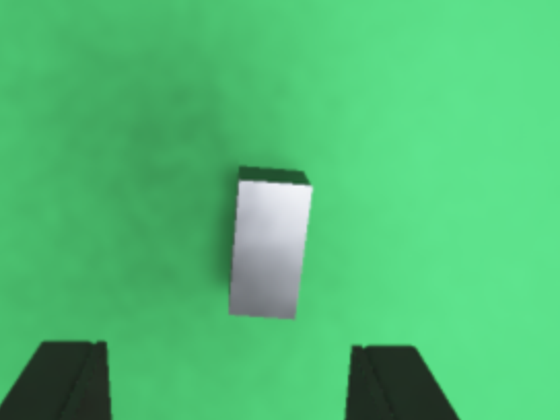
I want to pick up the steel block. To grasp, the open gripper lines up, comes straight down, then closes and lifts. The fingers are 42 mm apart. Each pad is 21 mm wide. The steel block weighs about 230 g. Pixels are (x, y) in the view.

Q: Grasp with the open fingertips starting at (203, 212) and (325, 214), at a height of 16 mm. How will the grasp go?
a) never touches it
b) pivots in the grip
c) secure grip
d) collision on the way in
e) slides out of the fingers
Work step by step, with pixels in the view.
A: Way in: clear.
The fingers overlap it by 10 mm from their tips.
Width at the pads: 23 mm
Once gripped, the pads press on it head-on.
Weight: about 230 g
Center of mass: (266, 241), 11 mm horizontally from the middle of where it's gripped
The pads can hold that.
Answer: c
